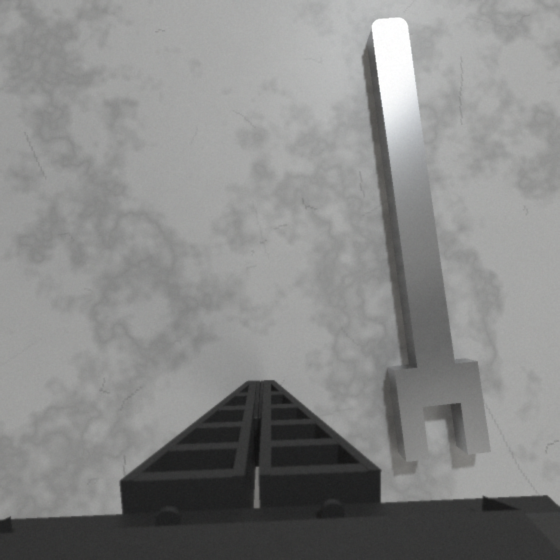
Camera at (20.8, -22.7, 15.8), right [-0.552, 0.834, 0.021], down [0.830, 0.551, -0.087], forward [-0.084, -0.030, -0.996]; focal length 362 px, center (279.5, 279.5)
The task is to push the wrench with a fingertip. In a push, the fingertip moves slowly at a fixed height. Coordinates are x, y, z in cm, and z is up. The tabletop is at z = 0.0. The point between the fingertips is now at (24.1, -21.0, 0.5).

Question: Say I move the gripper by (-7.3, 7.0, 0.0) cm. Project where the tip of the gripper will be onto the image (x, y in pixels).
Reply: (493, 345)

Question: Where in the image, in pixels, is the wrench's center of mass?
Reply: (415, 248)

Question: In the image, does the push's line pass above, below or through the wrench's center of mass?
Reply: Below it

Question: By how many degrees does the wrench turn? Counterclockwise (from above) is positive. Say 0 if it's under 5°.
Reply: 27
